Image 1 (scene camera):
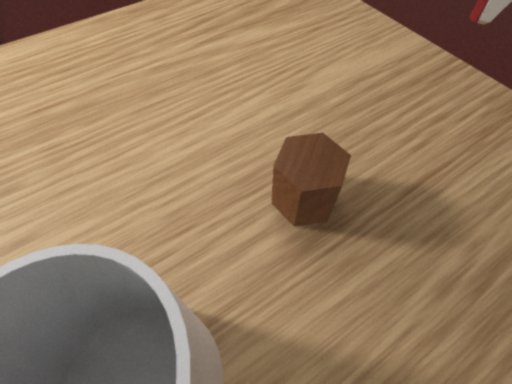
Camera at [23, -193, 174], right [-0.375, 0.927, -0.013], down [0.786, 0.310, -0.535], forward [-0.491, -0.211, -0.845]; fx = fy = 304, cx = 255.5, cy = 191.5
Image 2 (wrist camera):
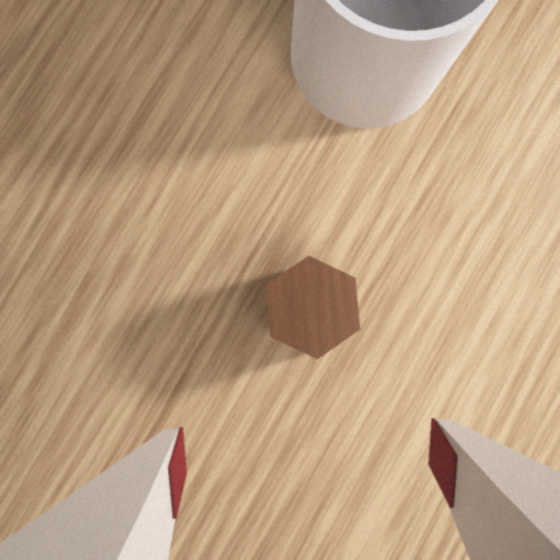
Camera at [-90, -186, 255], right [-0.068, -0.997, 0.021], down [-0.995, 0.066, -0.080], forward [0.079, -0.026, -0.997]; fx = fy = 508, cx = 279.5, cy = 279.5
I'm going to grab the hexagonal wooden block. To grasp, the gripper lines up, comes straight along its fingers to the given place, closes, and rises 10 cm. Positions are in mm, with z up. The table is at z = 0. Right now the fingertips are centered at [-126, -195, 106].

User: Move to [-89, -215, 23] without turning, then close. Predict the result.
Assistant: It's held firmly, and lifts cleanly.

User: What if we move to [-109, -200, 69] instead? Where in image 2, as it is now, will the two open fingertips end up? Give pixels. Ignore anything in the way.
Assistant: [215, 374] and [408, 368]

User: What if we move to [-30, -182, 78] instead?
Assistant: [147, 157] and [344, 152]

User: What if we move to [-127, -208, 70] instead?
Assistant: [240, 423] and [435, 416]

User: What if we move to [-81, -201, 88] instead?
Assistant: [207, 294] and [419, 288]

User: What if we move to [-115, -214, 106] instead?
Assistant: [251, 404] and [492, 396]

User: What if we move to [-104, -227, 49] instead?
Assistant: [286, 353] and [459, 347]

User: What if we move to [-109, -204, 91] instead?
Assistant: [219, 382] and [437, 375]
